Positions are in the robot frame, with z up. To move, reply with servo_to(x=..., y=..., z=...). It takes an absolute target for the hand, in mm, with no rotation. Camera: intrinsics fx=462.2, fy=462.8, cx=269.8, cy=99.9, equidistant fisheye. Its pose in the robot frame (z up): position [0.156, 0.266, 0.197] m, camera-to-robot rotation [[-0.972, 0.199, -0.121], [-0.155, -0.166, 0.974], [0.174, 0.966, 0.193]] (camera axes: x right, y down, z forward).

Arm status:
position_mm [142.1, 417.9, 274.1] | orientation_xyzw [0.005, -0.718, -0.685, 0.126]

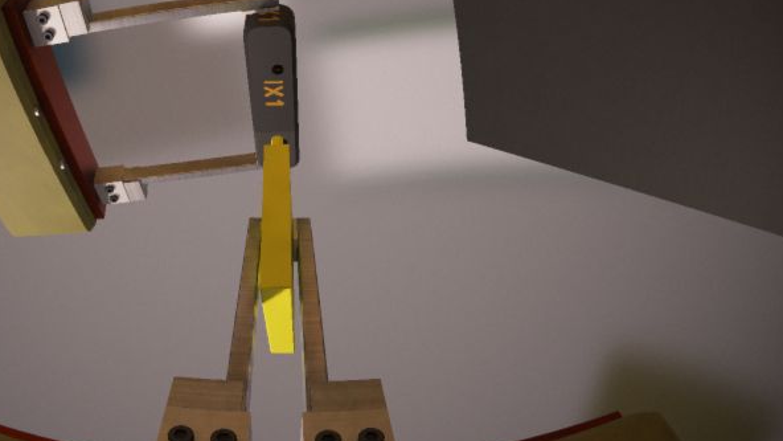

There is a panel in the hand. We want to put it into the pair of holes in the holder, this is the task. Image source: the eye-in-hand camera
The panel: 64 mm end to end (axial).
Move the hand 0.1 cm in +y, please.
servo_to(x=142.1, y=418.9, z=274.1)
